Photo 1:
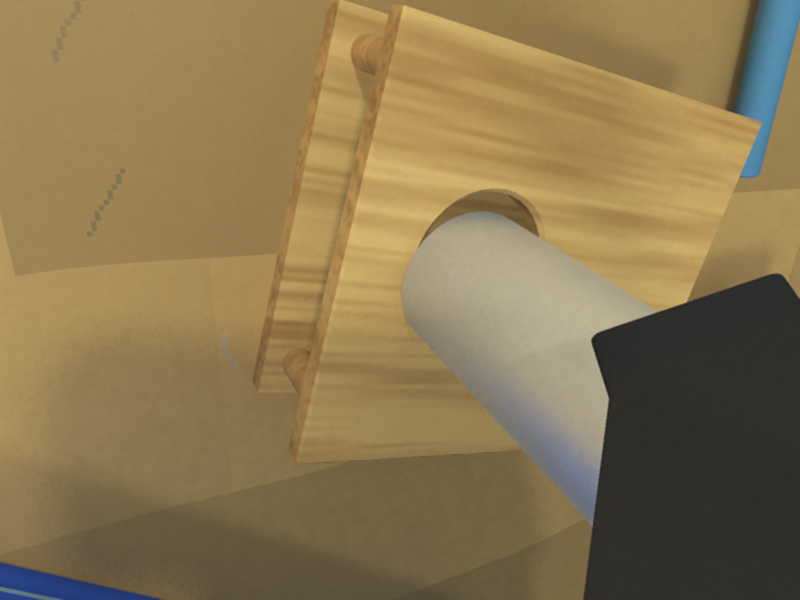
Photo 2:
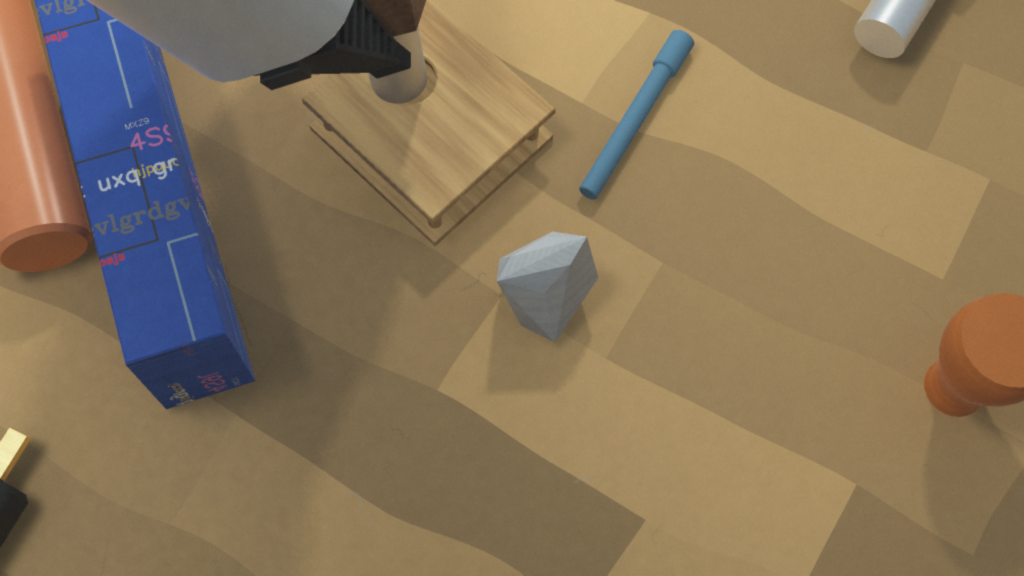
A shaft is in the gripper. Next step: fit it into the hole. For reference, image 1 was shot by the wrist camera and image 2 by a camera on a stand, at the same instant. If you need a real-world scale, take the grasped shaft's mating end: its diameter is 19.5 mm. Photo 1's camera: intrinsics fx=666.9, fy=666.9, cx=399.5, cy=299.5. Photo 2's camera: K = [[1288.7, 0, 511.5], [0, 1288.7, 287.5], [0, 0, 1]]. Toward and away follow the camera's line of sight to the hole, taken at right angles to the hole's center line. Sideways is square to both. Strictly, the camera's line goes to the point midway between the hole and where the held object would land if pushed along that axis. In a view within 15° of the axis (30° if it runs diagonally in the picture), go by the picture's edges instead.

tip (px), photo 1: (468, 281)
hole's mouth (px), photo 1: (481, 265)
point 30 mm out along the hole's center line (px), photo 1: (644, 374)
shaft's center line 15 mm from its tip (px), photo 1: (532, 334)
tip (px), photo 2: (399, 78)
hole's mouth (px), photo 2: (407, 78)
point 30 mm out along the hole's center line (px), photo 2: (401, 31)
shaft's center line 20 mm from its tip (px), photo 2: (392, 48)
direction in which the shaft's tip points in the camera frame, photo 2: [0.03, 0.33, 0.94]
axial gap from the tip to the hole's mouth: 0.6 mm
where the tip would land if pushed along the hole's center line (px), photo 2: (399, 79)
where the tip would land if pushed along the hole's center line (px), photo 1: (465, 279)
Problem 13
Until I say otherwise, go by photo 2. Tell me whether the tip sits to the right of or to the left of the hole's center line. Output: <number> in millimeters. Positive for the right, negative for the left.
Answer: -2.9
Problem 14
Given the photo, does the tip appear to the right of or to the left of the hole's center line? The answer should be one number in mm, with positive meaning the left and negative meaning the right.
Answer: 2.9
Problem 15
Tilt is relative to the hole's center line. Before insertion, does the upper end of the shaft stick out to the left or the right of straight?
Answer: left
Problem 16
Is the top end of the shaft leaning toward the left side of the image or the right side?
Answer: Left side
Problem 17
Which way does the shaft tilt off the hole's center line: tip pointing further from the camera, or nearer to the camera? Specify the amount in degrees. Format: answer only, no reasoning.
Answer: 0.9° further
